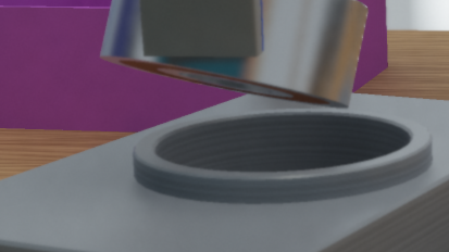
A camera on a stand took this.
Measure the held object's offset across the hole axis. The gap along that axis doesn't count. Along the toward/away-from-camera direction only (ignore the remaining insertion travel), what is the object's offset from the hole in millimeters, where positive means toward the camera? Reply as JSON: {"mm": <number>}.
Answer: {"mm": -1.8}
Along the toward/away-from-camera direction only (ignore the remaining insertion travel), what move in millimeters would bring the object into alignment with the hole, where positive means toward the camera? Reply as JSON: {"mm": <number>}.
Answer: {"mm": 1.8}
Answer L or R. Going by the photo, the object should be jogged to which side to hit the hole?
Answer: R
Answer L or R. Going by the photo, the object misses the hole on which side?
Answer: L
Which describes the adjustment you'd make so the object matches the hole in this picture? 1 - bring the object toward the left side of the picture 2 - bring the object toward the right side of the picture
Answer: 2
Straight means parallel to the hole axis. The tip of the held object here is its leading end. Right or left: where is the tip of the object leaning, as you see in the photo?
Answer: left
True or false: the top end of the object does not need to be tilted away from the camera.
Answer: True
